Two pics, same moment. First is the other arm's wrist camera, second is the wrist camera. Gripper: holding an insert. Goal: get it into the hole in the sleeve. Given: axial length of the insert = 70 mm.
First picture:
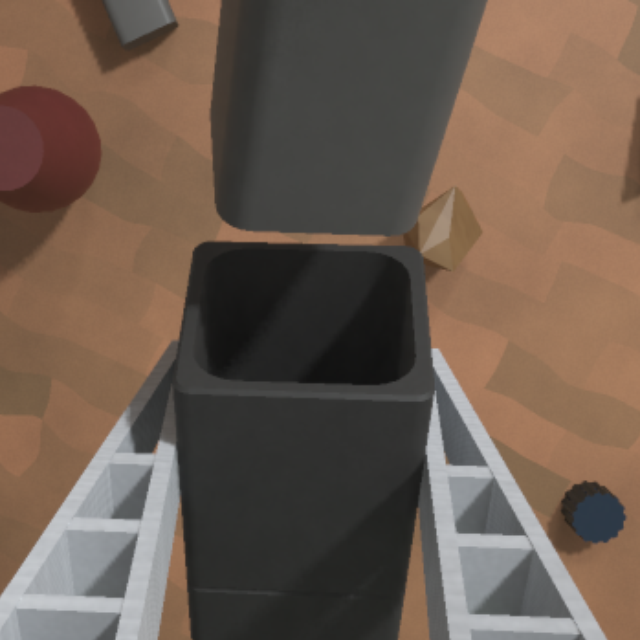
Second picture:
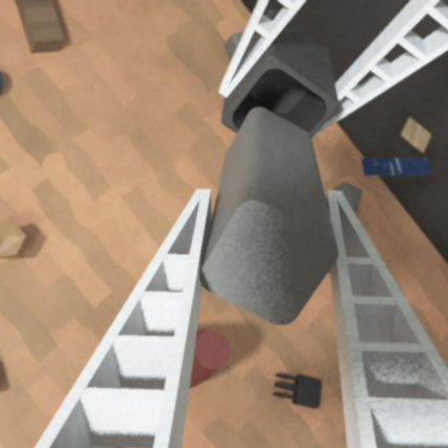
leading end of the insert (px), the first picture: (311, 162)
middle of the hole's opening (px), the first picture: (305, 312)
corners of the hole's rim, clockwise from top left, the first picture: (208, 247), (408, 252), (418, 386), (188, 379)
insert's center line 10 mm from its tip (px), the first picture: (329, 73)
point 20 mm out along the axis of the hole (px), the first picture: (312, 129)
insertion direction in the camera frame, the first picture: [0.02, 0.71, 0.70]
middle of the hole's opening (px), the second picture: (279, 113)
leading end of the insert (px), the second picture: (267, 150)
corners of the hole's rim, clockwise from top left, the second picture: (271, 62), (333, 106), (285, 160), (226, 121)
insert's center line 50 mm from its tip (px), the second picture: (267, 220)
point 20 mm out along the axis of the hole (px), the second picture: (279, 148)
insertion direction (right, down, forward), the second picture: [0.07, -0.61, 0.79]
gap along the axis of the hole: 13.9 mm
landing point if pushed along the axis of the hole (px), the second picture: (268, 126)
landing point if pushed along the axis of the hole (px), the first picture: (306, 282)
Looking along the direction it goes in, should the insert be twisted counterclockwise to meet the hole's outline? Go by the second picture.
No.
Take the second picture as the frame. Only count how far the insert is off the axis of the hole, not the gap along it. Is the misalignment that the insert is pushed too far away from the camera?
Yes
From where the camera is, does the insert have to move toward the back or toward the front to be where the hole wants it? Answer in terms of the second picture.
front
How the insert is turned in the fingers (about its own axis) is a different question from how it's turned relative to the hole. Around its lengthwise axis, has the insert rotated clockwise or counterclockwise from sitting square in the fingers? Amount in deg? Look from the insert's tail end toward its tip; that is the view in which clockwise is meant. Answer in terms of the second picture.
clockwise, 29°
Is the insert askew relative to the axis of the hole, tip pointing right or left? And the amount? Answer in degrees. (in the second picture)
left, 1°
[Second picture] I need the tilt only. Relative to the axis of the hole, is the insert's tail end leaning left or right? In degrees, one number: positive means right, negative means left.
1
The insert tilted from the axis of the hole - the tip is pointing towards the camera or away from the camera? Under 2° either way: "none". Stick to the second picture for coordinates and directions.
away
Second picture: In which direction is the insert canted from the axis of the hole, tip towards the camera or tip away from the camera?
away
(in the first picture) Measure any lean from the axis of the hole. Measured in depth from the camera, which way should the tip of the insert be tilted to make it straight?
Toward the camera
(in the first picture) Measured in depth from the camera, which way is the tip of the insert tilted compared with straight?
Away from the camera
